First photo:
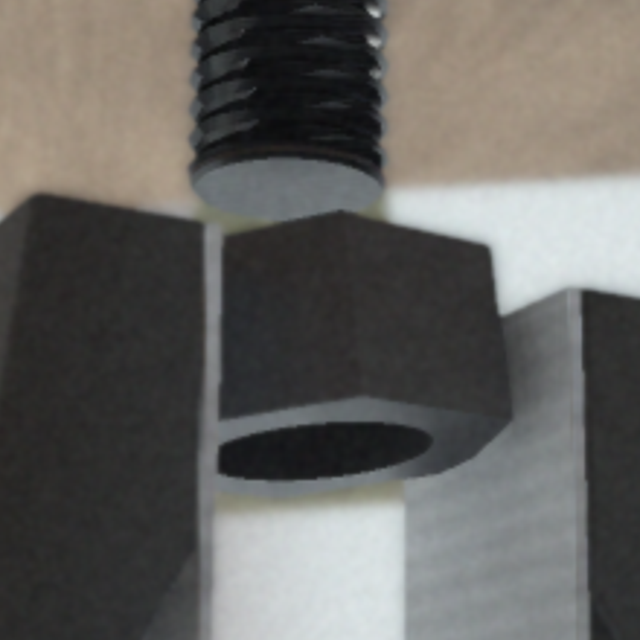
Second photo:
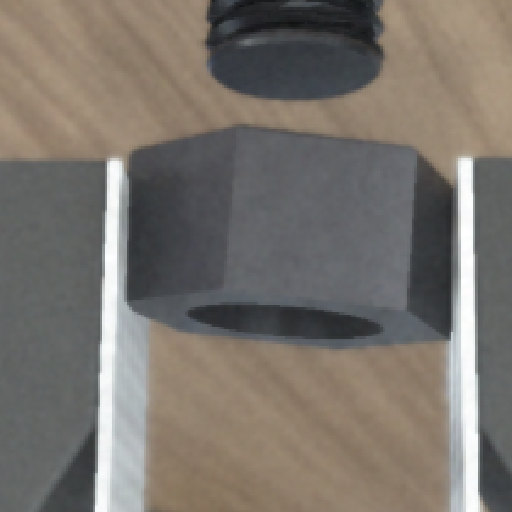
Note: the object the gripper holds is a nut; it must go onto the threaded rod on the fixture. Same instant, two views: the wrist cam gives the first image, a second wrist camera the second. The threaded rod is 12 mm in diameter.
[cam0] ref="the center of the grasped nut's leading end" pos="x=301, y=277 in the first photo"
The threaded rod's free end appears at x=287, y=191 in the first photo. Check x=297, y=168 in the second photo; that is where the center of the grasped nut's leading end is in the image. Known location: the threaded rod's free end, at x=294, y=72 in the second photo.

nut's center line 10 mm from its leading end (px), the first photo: x=317, y=449
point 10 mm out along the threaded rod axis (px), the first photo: x=285, y=357
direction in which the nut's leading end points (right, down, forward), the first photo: [-0.08, -0.95, 0.30]
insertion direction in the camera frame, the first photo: [0.01, -0.96, 0.28]
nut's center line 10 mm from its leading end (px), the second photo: x=285, y=319
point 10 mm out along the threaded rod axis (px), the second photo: x=292, y=219
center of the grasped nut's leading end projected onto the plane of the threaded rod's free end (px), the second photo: x=298, y=84
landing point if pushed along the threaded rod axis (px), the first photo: x=302, y=179
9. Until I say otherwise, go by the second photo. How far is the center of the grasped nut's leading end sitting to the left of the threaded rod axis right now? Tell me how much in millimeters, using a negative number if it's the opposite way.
-0.3
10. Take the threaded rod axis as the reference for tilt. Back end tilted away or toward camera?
away
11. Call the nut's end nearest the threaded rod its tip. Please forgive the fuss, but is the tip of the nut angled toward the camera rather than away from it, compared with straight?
Yes
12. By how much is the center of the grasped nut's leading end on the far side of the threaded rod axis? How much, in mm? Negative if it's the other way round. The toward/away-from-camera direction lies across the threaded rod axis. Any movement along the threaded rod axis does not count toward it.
2.2
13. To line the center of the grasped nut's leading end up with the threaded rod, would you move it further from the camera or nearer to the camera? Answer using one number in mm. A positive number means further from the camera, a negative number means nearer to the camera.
-2.2
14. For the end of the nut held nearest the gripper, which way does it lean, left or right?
left
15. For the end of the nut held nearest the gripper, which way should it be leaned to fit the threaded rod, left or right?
right
